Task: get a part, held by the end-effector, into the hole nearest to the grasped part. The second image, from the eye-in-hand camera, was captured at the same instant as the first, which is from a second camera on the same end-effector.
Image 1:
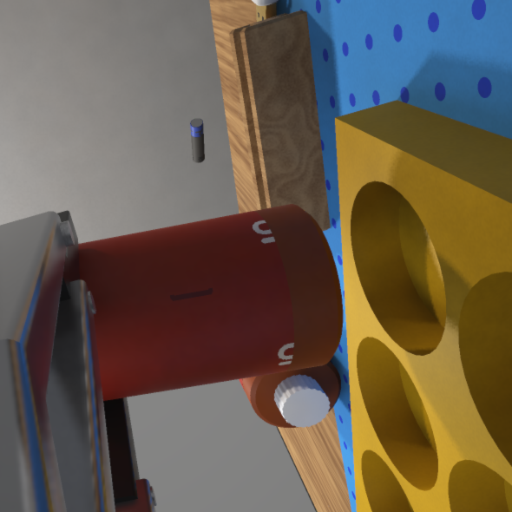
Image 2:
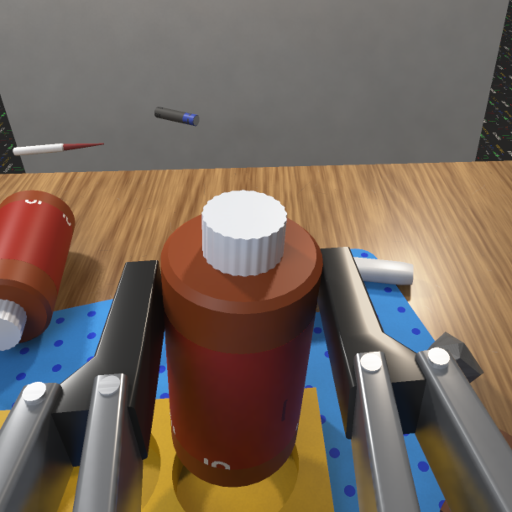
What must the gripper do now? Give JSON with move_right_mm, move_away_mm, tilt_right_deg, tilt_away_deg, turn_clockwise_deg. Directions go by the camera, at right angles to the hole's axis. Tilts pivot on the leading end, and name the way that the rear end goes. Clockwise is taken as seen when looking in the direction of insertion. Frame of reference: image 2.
{"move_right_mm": -1.1, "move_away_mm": -0.9, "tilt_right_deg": -5, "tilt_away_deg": 1, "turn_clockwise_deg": 0}

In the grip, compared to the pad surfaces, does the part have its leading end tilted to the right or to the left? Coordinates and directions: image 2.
Left

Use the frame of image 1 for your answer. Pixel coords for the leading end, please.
(309,283)

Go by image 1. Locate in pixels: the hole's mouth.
(391,268)

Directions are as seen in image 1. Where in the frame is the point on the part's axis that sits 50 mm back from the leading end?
(128,315)

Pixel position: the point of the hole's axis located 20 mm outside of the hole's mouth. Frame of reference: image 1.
(315,287)

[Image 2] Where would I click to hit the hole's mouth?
(235,463)

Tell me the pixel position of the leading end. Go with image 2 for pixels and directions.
(235,427)

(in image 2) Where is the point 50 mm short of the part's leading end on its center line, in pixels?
(239,329)

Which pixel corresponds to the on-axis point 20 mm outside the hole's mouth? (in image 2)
(232,431)

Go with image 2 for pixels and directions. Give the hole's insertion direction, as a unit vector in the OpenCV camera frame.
[0.01, 0.84, 0.54]

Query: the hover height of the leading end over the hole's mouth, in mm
21.0 mm

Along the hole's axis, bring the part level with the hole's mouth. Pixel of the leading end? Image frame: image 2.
(238,460)

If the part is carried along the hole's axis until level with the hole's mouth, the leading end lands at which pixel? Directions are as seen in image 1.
(389,263)
